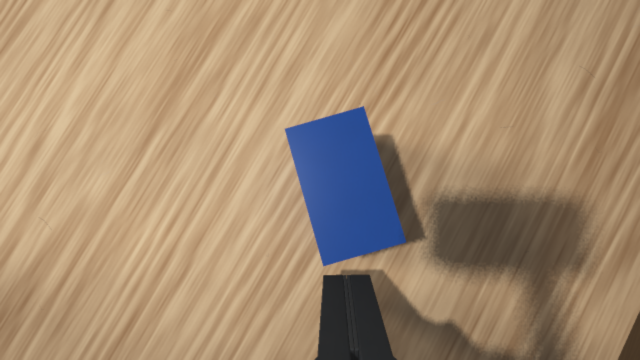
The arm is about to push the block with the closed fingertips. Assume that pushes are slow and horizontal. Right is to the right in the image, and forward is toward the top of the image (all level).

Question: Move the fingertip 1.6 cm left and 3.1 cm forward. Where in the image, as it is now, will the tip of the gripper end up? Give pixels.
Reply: [313, 226]

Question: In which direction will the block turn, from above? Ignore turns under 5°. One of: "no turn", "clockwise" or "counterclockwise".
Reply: clockwise

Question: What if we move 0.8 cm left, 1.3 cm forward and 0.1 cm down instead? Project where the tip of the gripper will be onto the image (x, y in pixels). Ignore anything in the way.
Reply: [329, 260]

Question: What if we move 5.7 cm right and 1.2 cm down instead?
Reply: [451, 282]

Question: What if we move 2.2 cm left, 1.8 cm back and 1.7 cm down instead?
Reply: [303, 313]

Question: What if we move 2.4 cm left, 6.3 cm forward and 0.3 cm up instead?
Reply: [297, 162]

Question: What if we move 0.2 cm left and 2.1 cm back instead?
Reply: [342, 330]

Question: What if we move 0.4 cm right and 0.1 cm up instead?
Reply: [353, 288]
